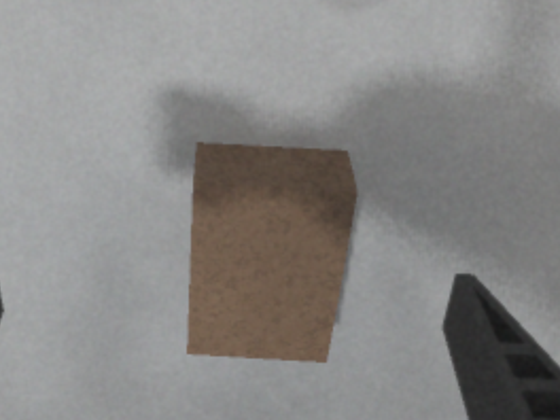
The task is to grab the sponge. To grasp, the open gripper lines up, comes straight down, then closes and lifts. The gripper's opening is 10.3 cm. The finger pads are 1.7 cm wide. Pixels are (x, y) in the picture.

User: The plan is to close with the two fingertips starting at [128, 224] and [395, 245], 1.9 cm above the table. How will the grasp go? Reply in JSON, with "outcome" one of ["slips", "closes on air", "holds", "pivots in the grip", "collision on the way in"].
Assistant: {"outcome": "holds"}
